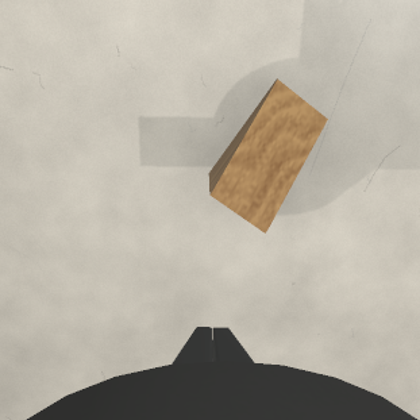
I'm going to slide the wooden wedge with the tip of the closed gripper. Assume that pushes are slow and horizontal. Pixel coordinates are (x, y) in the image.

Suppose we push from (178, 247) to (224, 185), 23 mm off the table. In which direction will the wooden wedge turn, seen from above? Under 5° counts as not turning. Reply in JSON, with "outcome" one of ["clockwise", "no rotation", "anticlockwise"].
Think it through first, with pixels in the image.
In the image, it goes mostly up.
The center of mass is at (259, 165). Projected to the push's height, it's at (260, 169).
The push's line passes left of the center of mass.
Pushing up, left of the center of mass, turns it clockwise.
Answer: {"outcome": "clockwise"}
